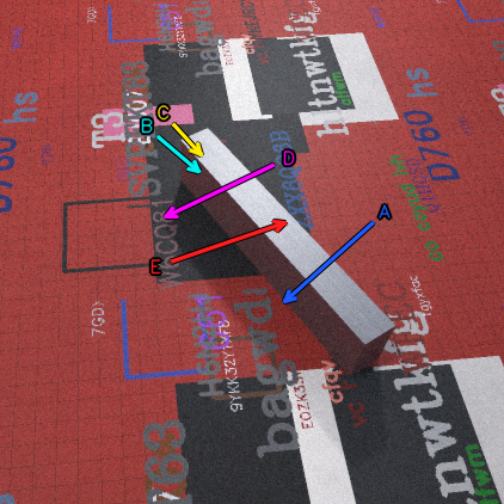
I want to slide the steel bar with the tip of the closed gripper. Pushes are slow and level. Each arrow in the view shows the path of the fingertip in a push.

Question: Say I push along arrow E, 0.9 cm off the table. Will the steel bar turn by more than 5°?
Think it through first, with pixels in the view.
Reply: The push goes from [172, 261] to [284, 222].
In the view, it goes mostly right.
The center of mass is at [273, 242]. Projected to the push's height, it's at [271, 250].
The push's line passes above the center of mass.
Pushing right, above the center of mass, turns it clockwise.
Answer: Yes
